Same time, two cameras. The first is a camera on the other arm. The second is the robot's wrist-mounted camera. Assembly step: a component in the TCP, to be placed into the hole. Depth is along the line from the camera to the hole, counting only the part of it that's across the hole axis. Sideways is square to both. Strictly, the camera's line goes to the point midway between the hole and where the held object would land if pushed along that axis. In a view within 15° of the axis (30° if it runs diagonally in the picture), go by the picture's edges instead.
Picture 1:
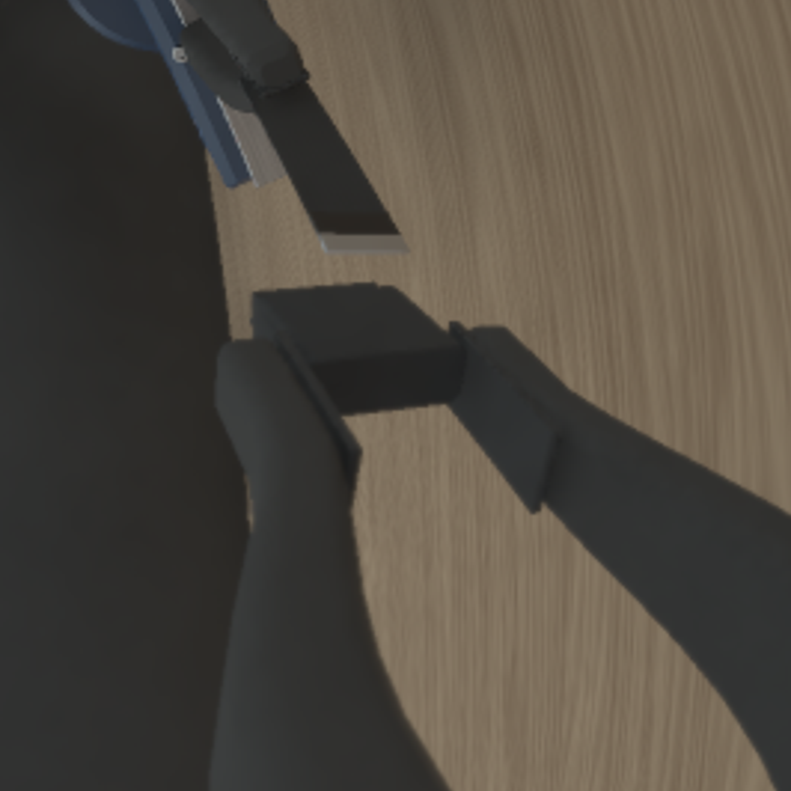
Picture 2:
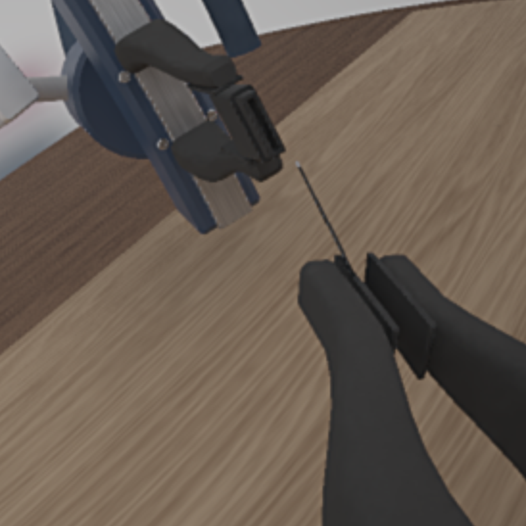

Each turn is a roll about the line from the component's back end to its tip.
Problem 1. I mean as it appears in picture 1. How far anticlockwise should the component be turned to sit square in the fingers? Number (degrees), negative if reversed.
+28
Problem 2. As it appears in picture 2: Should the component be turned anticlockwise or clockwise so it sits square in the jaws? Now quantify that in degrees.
28° clockwise
